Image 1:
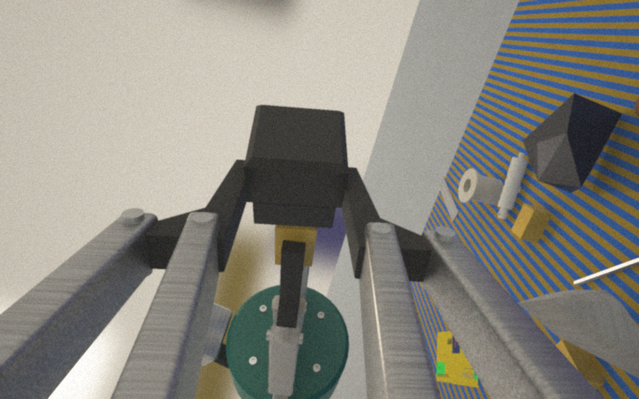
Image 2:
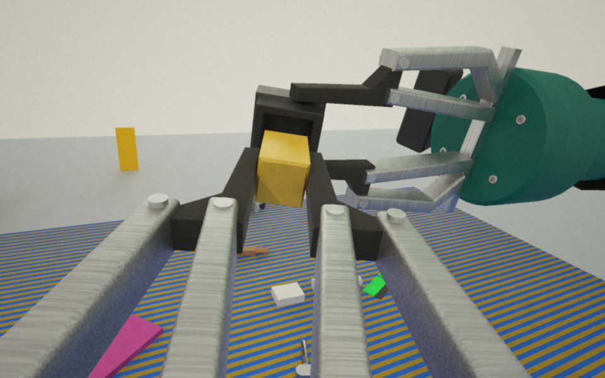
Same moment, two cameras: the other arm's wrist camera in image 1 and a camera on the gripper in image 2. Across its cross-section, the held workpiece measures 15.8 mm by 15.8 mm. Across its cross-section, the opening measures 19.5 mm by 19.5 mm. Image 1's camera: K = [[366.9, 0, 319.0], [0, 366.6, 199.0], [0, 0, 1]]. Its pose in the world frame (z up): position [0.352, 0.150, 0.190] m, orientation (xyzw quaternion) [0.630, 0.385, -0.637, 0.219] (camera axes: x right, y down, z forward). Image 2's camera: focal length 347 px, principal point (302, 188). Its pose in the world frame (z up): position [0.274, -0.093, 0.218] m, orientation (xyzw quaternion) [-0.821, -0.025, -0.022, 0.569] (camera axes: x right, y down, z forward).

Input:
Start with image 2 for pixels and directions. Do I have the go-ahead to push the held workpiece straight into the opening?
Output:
Yes. It's lined up and straight, so guide it straight in.

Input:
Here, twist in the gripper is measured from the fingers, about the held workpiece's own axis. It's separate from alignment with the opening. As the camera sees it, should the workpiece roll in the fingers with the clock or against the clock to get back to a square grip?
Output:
against the clock
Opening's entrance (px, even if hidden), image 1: (295, 197)
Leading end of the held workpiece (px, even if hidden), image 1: (297, 211)
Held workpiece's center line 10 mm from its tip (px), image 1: (296, 227)
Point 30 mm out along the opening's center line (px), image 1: (292, 244)
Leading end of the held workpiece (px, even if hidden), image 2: (283, 152)
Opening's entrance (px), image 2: (285, 141)
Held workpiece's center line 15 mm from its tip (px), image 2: (282, 168)
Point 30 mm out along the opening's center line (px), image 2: (284, 173)
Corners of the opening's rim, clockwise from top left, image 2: (264, 114), (313, 122), (305, 167), (259, 160)
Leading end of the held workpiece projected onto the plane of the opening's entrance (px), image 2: (283, 144)
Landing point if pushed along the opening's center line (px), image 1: (298, 196)
